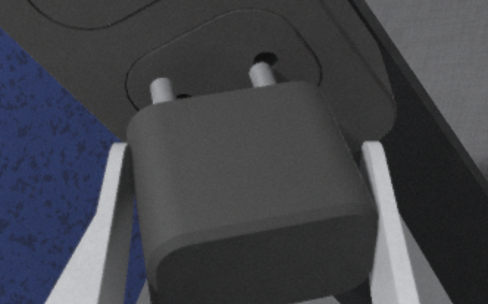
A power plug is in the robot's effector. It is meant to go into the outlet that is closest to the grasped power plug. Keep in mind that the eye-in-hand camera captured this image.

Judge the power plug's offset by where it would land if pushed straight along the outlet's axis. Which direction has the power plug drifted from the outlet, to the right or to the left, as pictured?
It has drifted to the left.
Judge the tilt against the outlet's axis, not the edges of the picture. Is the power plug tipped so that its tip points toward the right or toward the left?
Its tip points toward the left.
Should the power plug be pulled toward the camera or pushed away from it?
pushed
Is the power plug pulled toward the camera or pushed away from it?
pulled
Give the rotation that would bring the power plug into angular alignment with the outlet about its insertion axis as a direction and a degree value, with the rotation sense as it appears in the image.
anticlockwise 31 deg
